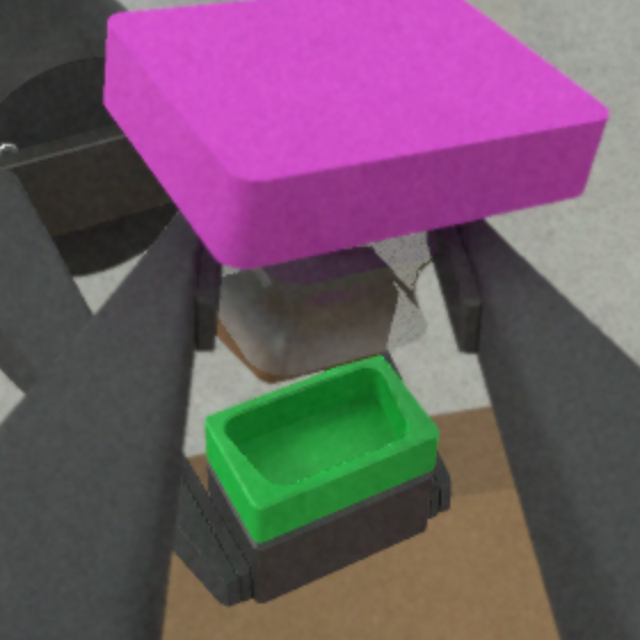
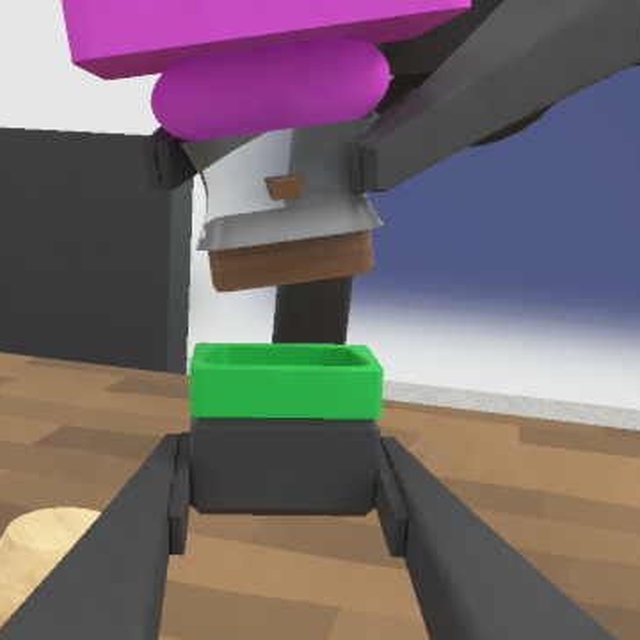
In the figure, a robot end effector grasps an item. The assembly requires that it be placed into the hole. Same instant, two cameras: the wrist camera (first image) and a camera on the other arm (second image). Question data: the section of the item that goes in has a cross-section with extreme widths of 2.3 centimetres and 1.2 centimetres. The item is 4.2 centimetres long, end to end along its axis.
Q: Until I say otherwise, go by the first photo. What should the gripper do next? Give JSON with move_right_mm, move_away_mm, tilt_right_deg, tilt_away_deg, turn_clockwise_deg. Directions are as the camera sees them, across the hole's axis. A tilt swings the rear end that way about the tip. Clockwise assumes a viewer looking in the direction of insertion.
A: {"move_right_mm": 2.4, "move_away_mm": -3.4, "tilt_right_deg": -7, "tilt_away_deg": -5, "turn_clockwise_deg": 1}
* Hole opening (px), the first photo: [321, 424]
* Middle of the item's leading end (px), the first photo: [306, 342]
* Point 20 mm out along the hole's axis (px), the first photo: [325, 321]
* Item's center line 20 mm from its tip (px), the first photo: [328, 221]
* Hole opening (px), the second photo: [284, 354]
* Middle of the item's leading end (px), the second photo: [291, 277]
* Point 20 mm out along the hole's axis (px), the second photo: [288, 223]
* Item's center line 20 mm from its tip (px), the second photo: [274, 136]
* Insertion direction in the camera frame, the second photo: [-0.02, 0.96, 0.28]
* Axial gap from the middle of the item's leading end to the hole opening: 12.5 mm
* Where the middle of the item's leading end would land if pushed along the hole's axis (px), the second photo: [288, 360]
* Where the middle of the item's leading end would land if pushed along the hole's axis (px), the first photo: [305, 404]
